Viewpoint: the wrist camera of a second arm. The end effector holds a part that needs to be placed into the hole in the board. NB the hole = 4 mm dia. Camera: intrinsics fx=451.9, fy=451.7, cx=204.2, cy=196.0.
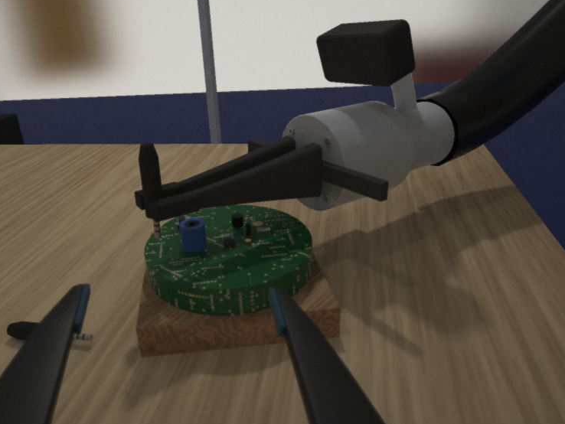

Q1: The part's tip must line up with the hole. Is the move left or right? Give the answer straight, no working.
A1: Right
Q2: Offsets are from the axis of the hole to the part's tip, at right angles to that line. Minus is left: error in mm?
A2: -20 mm
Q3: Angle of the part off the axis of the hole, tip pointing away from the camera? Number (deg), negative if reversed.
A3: -2
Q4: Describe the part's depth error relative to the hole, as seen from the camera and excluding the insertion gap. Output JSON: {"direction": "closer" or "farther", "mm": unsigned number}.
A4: {"direction": "closer", "mm": 15}
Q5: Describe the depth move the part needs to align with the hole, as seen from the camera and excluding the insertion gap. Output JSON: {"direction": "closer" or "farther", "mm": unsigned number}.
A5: {"direction": "farther", "mm": 15}
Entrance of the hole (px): x=191, y=223
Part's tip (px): x=158, y=237
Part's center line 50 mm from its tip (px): x=147, y=151
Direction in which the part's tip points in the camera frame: [0.07, 0.93, 0.36]
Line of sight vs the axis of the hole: 63 deg
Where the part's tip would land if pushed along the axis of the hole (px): x=158, y=240
